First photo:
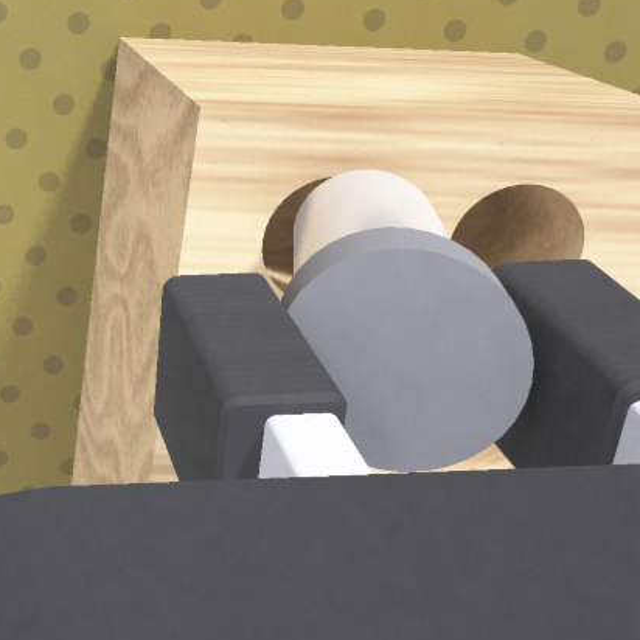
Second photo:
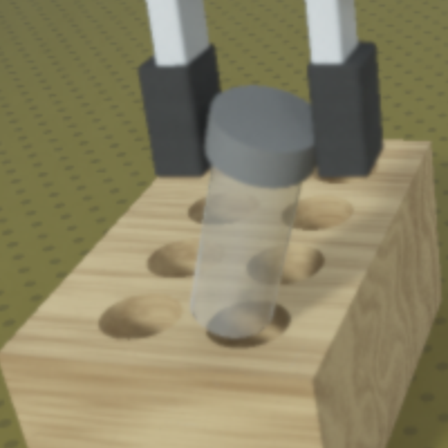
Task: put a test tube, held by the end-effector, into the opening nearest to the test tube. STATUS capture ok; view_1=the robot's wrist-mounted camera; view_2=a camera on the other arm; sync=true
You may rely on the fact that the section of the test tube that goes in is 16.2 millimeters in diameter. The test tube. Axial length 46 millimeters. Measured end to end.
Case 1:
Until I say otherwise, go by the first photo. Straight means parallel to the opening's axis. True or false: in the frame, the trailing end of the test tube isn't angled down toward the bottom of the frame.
True
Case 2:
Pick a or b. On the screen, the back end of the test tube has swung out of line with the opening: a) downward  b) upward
b
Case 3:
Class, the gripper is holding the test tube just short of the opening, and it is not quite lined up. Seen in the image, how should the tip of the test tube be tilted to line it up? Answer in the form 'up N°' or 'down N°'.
up 5°
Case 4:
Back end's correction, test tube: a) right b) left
a
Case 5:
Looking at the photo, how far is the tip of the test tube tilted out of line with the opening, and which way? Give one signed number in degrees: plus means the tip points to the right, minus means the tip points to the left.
19°
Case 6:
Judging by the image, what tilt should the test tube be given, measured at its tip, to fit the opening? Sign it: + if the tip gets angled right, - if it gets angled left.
-19°
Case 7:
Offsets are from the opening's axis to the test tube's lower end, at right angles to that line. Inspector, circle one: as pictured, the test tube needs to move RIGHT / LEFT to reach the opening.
Left
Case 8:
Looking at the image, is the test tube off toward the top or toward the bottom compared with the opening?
It's off toward the top of the image.
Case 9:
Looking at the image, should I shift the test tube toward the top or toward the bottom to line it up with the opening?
Shift it toward the bottom of the image.
